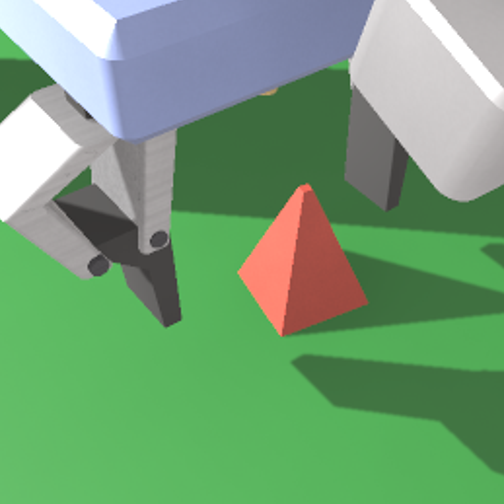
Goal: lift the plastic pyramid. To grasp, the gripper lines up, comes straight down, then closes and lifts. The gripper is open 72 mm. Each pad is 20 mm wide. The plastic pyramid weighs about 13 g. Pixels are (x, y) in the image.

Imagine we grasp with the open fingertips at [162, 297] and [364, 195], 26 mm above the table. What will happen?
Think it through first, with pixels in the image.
Way in: clear.
The fingers overlap it by 14 mm from their tips.
Width at the pads: 13 mm
Once gripped, the pads press on it about 20° from head-on.
Weight: about 13 g
Center of mass: [303, 262], 0 mm horizontally from the middle of where it's gripped
The pads can hold that.
Answer: It's held firmly, and lifts cleanly.
